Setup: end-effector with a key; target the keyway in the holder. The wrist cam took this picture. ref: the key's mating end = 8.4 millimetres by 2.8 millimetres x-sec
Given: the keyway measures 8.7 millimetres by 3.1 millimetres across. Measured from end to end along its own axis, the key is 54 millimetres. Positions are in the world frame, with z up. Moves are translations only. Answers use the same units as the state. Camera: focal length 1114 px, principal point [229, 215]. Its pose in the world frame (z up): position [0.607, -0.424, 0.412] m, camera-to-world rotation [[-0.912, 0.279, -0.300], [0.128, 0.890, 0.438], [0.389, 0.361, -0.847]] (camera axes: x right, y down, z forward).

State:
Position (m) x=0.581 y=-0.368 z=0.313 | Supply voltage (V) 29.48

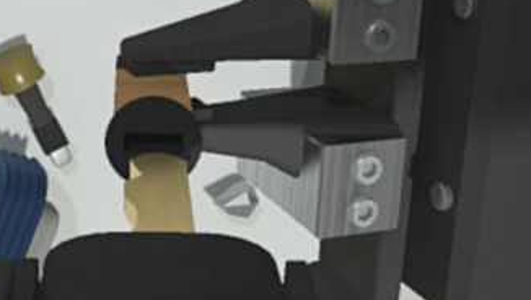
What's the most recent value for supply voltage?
29.48 V
